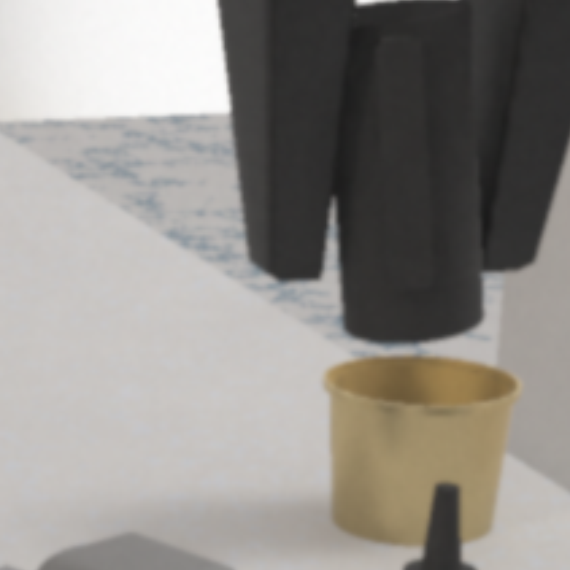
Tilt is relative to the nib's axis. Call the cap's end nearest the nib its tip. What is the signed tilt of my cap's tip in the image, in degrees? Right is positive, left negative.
7°
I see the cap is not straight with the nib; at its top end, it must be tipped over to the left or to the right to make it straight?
It must be tipped to the right.
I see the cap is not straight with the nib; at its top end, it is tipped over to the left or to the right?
It is tipped to the left.
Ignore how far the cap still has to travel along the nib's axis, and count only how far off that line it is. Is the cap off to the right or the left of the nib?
It's off to the left.
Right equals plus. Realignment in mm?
4.2 mm
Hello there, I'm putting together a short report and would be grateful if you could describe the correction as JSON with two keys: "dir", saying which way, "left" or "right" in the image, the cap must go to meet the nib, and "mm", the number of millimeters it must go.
{"dir": "right", "mm": 4.2}
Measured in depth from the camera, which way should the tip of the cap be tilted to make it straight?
Toward the camera
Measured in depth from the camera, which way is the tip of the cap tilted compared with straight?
Away from the camera
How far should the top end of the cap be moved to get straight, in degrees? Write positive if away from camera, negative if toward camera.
+3°
